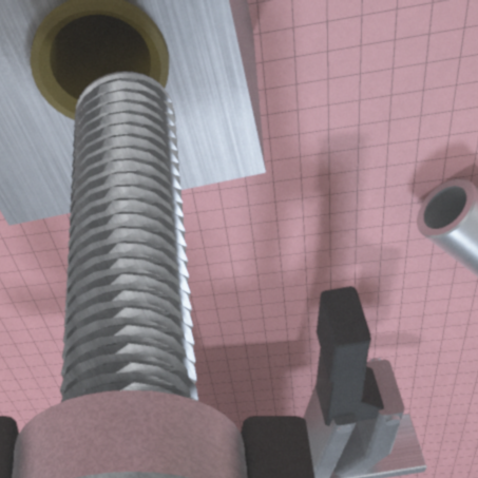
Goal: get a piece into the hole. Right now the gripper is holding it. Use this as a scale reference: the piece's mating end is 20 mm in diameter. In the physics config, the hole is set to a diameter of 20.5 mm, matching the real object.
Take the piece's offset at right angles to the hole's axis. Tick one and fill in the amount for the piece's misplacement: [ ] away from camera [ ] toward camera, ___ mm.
Away from camera, 2.0 mm

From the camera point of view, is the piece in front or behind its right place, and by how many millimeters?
Behind, 2.0 mm

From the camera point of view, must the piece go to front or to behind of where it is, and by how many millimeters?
To front, 2.0 mm

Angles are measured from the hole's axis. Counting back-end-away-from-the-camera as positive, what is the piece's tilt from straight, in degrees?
-2 degrees

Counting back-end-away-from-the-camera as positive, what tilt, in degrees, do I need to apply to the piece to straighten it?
2 degrees

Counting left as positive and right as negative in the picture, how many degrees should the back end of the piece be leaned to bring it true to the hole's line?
3°

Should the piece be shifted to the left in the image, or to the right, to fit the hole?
It should be shifted to the left.

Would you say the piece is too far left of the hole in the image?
No

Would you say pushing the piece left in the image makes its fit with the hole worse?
No
